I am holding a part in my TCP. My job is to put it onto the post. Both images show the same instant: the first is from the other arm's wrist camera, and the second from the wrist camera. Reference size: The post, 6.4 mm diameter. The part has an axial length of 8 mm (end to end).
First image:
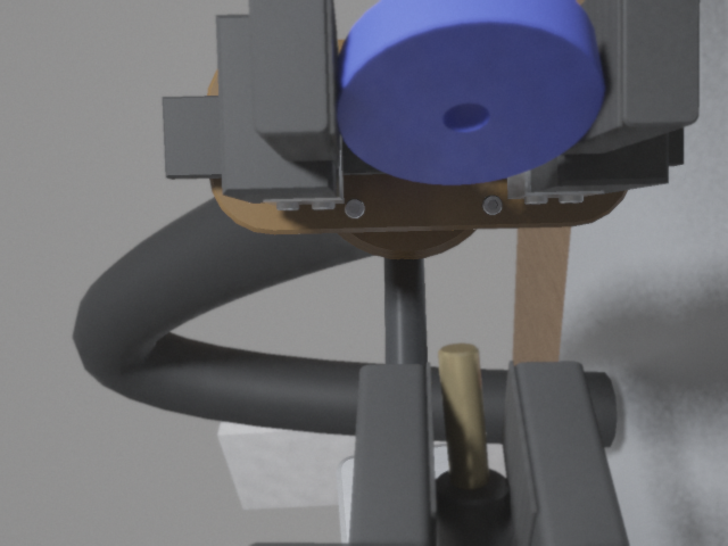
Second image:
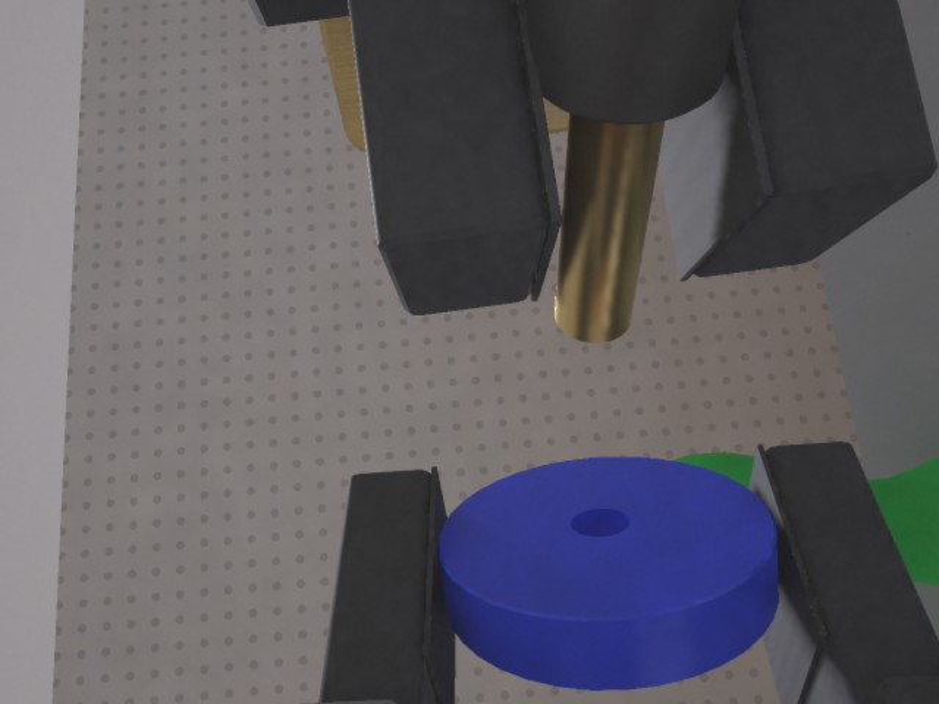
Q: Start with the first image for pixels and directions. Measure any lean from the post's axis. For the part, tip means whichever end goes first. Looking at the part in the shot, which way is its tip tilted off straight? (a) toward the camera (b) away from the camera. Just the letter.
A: a
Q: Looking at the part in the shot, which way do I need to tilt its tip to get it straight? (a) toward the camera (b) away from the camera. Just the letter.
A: b
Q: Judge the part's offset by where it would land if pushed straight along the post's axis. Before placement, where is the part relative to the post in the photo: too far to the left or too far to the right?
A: It's too far to the right.
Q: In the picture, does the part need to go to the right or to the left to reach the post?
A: It needs to go to the left.
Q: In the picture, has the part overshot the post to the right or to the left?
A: It has overshot to the right.
